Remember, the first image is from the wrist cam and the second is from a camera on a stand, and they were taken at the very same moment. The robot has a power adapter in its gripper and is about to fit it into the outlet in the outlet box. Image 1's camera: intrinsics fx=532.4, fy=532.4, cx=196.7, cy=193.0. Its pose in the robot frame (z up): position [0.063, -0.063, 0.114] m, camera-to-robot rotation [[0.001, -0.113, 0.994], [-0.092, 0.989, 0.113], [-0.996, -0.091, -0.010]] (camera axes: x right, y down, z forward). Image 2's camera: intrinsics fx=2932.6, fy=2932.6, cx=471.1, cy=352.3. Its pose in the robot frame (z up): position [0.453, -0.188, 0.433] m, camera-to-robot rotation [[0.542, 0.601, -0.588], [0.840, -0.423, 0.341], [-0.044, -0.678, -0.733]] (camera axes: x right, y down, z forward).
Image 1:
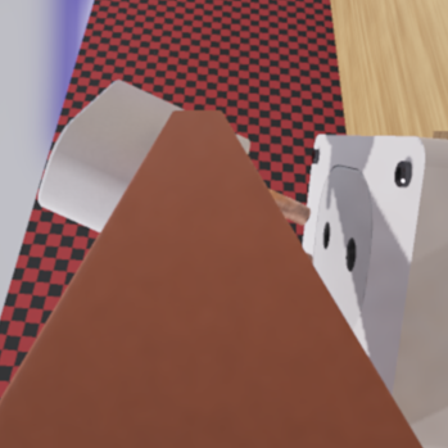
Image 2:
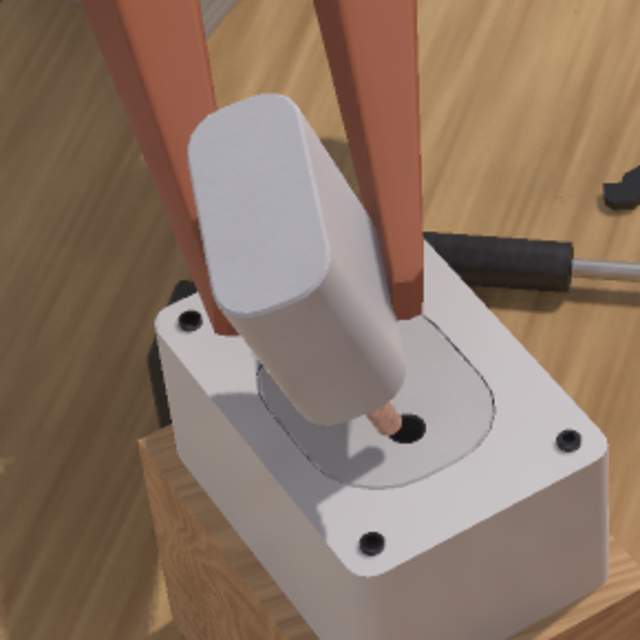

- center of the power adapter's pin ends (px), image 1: [308, 239]
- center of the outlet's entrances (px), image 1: [337, 244]
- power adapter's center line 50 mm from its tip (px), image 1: [90, 139]
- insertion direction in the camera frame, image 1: [1.00, 0.09, 0.01]
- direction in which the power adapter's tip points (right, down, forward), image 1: [0.91, 0.41, 0.04]
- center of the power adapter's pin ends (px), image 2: [379, 376]
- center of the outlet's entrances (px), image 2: [375, 392]
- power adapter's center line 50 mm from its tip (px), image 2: [260, 207]
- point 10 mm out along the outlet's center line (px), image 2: [370, 350]
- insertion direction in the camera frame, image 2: [0.04, 0.68, 0.73]
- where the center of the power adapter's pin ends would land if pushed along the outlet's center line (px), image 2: [381, 400]
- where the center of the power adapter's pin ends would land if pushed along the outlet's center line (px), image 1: [335, 242]
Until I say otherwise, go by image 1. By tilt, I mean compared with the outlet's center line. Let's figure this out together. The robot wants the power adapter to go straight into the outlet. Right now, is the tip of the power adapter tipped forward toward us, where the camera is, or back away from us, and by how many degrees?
Back away from us, 4 degrees.
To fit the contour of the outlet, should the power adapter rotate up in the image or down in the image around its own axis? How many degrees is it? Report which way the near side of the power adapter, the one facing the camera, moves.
up, 23 degrees
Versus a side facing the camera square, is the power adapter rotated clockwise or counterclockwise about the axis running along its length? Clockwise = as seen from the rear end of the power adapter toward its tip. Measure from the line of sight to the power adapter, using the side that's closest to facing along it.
clockwise
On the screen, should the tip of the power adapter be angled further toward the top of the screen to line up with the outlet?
Yes
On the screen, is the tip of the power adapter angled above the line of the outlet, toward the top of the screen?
No
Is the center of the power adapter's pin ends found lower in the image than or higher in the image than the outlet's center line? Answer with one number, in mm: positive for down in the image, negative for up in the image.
0
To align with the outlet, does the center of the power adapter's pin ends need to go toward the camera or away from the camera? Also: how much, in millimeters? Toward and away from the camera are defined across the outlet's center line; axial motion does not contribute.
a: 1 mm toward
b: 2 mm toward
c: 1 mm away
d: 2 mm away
b
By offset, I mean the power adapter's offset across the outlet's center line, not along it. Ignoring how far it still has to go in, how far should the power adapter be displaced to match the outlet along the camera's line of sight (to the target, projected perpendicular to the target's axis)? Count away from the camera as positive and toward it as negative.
-2 mm
